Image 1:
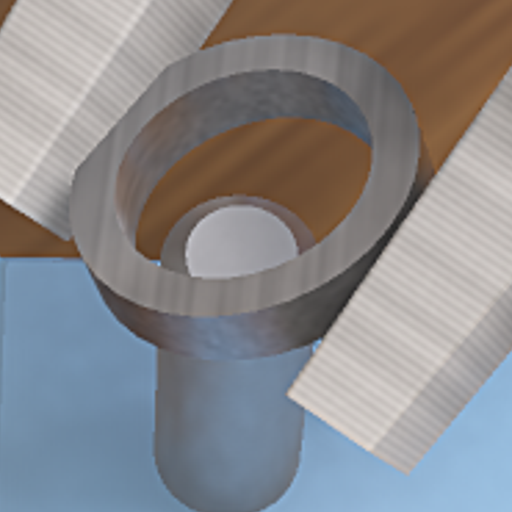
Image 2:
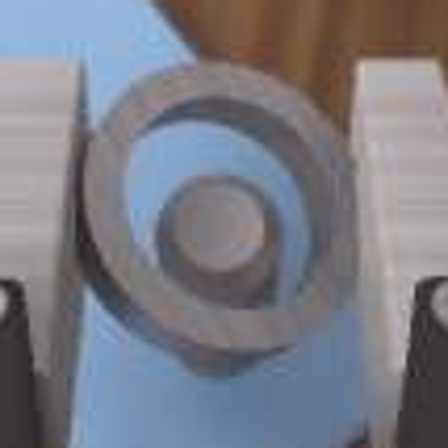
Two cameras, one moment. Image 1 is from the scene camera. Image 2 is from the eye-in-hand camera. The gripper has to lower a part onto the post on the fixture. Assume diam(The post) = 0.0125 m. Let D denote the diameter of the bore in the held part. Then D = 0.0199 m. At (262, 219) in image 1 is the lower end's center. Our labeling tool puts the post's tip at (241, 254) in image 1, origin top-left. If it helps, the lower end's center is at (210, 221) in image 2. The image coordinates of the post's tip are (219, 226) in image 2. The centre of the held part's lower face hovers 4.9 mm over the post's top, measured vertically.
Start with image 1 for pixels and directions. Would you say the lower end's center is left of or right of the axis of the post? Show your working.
Lower end at (262, 219), post at (241, 254)
Gap along the axis ≈ 4.9 mm
Pushed straight on, it lands at (259, 249)
Its miss has a component of 17.4 px right
Scale that way ≈ 13.09 px/mm
Offset = 17.4 / 13.09 = 1.3 mm
Final answer: Right
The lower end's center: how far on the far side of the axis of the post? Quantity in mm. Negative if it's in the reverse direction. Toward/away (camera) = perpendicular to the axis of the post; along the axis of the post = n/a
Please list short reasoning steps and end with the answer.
Image 1: lower end at (262, 219), post at (241, 254)
Image 2: lower end at (210, 221), post at (219, 226)
Let g be the gap along the axis, d the offset away from image 1's camera, and s the offset to the right in image 1
s ≈ 1.3 mm
In image 1 it looks 2.8 mm out along the axis: 0.47 g + 0.88 d = 2.8
In image 2 it looks 0.5 mm out along the axis: 0.34 g - 0.79 d - 0.51 s = 0.5
Solving: g = 4.8 mm, d = 0.6 mm
Final answer: +0.6
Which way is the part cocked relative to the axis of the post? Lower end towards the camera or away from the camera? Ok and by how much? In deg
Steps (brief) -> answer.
Lower end at (262, 219)
10 mm back along its center line: (226, 134)
If it were straight, that would be at (267, 154)
The difference has a component of 21.1 px away from the camera
At about 11.92 px/mm, that's 21.1 / 11.92 = 1.8 mm
Its rear end leans asin(1.8 / 10) = 10° that way, so its lower end points towards the camera
Final answer: Towards, 10°
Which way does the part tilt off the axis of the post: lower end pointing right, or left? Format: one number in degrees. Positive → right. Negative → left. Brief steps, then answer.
Lower end at (262, 219)
10 mm back along its center line: (226, 134)
If it were straight, that would be at (267, 154)
The difference has a component of 42.7 px left
At about 13.69 px/mm, that's 42.7 / 13.69 = 3.1 mm
Its rear end leans asin(3.1 / 10) = 18° that way, so its lower end points right
Final answer: +18
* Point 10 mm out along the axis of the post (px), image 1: (246, 192)
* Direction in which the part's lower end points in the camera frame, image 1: [0.28, 0.62, 0.73]
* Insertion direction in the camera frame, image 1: [-0.02, 0.47, 0.88]
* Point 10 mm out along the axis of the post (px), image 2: (219, 188)
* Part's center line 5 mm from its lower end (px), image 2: (230, 202)
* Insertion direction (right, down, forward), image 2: [-0.03, 0.42, 0.91]
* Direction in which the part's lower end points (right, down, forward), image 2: [-0.39, 0.41, 0.83]
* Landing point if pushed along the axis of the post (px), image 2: (210, 239)
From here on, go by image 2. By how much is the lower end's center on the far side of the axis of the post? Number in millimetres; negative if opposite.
-1.2
